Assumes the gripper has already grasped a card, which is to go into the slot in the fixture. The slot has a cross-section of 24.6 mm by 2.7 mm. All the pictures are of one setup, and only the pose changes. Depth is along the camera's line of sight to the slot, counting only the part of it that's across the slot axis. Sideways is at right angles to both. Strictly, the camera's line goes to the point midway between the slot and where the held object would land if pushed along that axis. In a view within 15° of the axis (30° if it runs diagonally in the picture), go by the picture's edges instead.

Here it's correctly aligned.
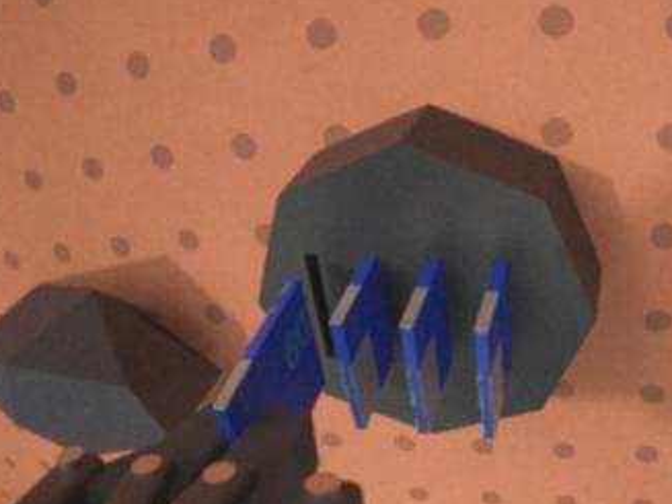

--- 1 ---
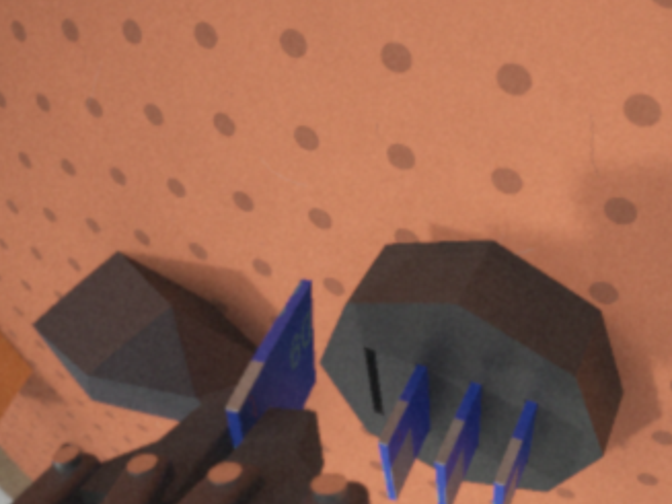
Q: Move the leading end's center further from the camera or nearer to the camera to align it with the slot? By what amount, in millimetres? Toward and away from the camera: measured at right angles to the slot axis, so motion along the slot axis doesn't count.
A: further, 21.4 mm
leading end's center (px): (309, 331)
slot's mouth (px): (374, 383)
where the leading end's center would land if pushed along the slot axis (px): (334, 293)

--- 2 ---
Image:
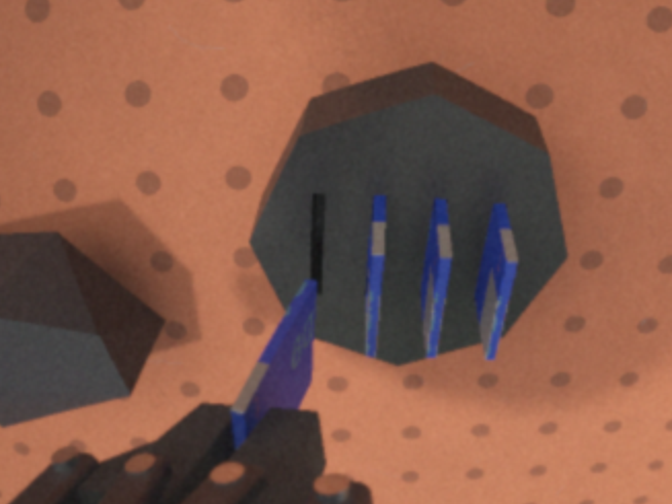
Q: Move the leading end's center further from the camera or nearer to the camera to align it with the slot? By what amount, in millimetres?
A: nearer, 5.4 mm
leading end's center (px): (309, 331)
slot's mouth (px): (316, 246)
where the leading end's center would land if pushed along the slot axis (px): (316, 268)

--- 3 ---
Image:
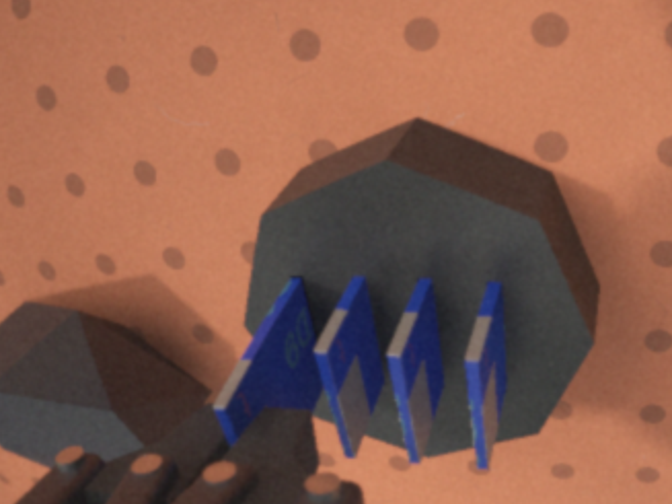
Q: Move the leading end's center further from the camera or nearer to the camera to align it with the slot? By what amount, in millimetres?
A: nearer, 0.1 mm
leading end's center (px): (309, 332)
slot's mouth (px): (309, 331)
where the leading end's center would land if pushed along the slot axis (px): (309, 331)

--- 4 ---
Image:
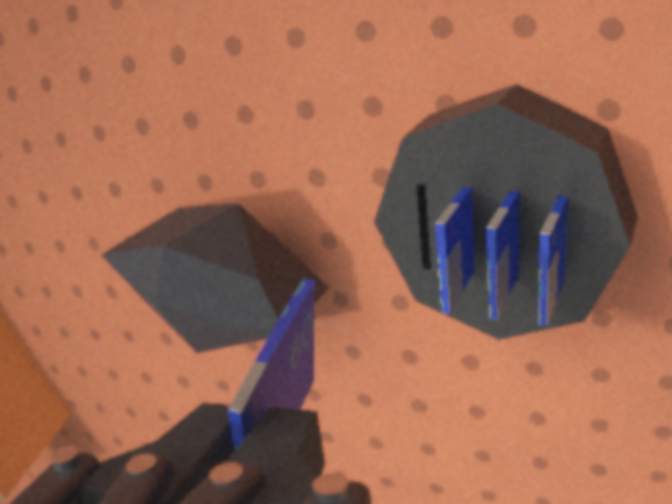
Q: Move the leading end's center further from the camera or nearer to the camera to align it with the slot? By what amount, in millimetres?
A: further, 7.0 mm
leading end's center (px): (309, 331)
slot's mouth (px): (423, 228)
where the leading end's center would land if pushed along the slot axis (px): (420, 194)

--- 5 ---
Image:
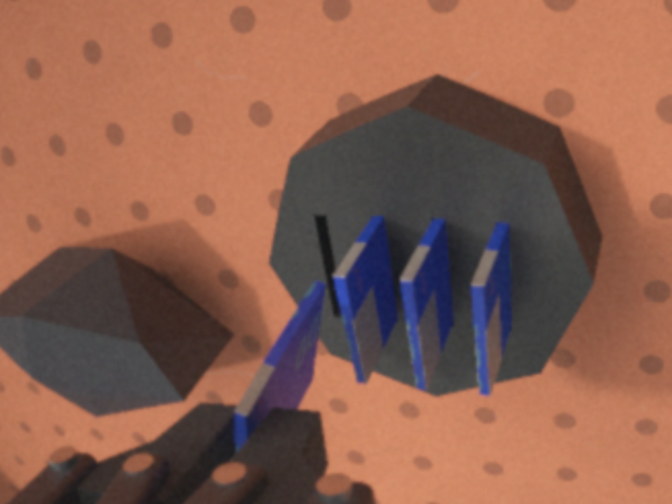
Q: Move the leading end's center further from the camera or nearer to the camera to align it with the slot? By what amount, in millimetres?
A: nearer, 0.7 mm
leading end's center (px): (314, 332)
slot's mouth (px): (329, 268)
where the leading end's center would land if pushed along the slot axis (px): (344, 281)

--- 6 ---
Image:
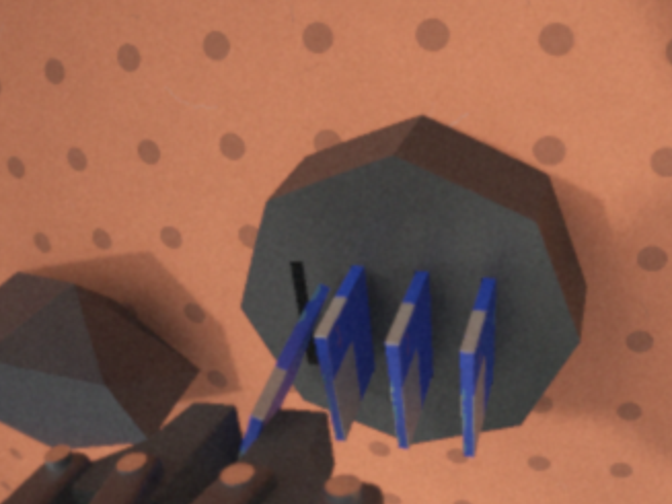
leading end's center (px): (306, 331)
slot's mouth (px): (305, 315)
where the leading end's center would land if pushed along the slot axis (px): (314, 317)

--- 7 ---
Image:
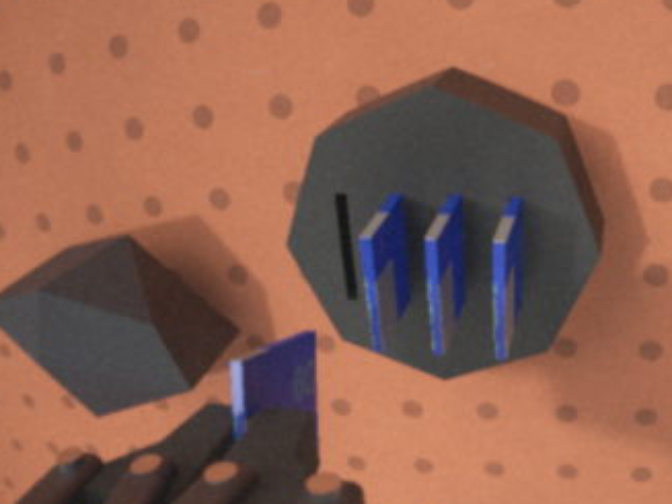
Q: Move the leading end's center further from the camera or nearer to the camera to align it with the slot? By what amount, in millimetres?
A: nearer, 14.9 mm
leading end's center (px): (312, 391)
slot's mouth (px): (346, 248)
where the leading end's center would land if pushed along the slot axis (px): (352, 321)
